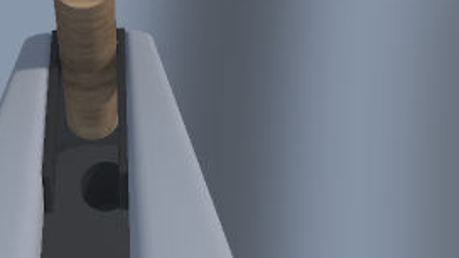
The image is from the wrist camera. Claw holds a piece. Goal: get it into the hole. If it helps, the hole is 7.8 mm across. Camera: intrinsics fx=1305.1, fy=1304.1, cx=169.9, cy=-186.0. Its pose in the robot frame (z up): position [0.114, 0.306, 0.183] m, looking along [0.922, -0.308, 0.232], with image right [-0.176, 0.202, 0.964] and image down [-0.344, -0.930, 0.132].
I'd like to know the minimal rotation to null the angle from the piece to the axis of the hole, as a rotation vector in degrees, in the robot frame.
[0, 0, 0]
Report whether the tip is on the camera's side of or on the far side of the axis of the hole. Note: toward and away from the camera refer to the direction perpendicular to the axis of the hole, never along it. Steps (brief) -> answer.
Tip at (93, 114), hole at (105, 186)
Gap along the axis ≈ 28.1 mm
Pushed straight in, it lands at (99, 196)
Its miss has a component of 9.6 px towards the camera
Scale that way ≈ 6.39 px/mm
Offset = 9.6 / 6.39 = 1.5 mm
Final answer: camera's side
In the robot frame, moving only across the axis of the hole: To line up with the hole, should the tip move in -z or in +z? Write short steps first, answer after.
Move right ≈ 1.0 mm, along [-0.08, 0.25, 0.97]
Move away from the camera ≈ 1.5 mm, along [0.85, 0.52, -0.06]
z: 1.0 × 0.97 + 1.5 × -0.06 = 0.9 mm
Final answer: +z
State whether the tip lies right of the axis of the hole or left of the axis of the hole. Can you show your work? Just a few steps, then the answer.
Tip at (93, 114), hole at (105, 186)
Gap along the axis ≈ 28.1 mm
Pushed straight in, it lands at (99, 196)
Its miss has a component of 6.8 px left
Scale that way ≈ 6.66 px/mm
Offset = 6.8 / 6.66 = 1.0 mm
Final answer: left
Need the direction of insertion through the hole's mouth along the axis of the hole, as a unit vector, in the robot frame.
[0.52, -0.82, 0.25]
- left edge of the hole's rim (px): (80, 188)
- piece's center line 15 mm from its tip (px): (89, 62)
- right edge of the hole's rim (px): (131, 183)
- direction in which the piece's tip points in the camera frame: [-0.01, 0.62, 0.79]
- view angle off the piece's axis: 25 degrees
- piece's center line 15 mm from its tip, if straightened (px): (89, 62)
